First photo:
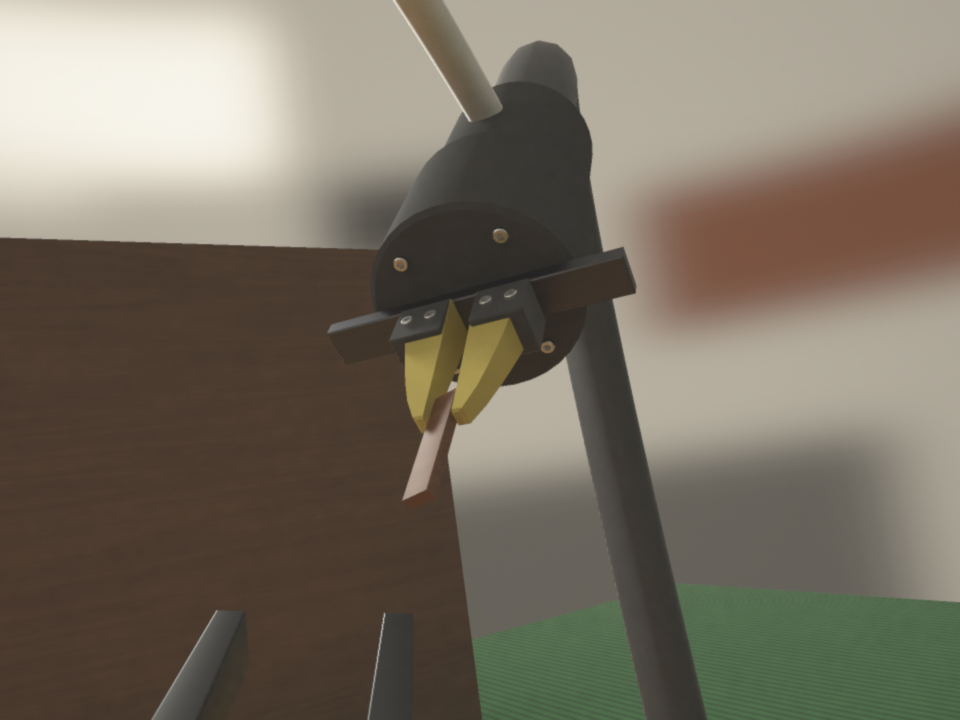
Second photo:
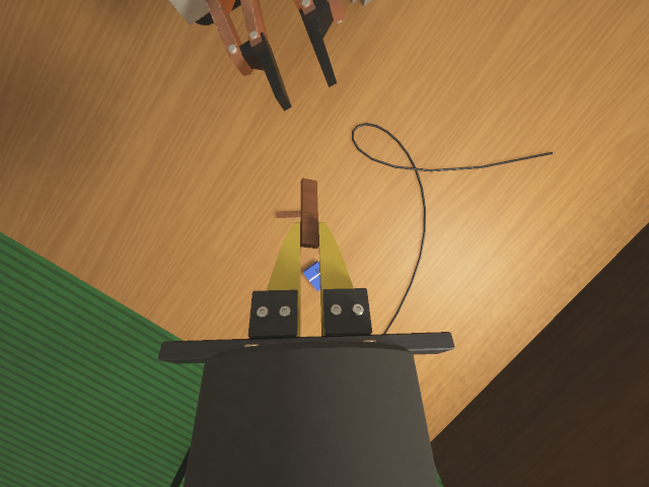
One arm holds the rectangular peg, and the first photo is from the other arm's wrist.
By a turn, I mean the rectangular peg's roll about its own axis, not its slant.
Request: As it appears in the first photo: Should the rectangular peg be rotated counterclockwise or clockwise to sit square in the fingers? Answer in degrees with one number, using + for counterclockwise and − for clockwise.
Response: -16
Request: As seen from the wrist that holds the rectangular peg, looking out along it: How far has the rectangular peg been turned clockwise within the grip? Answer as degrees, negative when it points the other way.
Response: 16
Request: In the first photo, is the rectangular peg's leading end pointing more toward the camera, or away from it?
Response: toward
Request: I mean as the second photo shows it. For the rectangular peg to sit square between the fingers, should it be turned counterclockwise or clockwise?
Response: counterclockwise
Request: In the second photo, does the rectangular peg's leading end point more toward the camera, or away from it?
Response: away
